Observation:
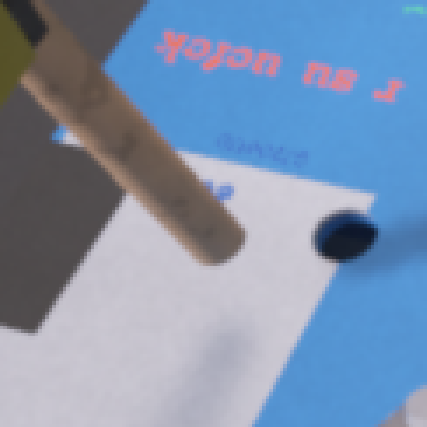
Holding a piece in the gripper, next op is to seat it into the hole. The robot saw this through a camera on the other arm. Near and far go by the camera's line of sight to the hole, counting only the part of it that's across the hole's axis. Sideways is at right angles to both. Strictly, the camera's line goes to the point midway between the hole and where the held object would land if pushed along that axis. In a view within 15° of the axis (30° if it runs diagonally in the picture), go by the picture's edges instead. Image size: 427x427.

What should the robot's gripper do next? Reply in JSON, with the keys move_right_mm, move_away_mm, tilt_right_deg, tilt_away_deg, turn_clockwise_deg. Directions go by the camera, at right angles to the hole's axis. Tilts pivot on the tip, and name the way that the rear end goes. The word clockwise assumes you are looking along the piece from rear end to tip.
{"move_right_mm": 8.6, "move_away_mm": -0.2, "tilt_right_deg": 4, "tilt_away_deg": -5, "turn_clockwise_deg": 0}
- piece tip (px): (219, 242)
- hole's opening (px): (345, 234)
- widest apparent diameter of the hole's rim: 66 px
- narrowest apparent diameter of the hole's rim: 50 px
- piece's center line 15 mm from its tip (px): (112, 127)
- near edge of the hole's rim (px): (359, 255)
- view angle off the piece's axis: 44.9°
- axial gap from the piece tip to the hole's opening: 6.8 mm
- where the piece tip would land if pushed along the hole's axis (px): (251, 285)
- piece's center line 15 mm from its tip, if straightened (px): (134, 130)
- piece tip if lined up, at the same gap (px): (318, 190)
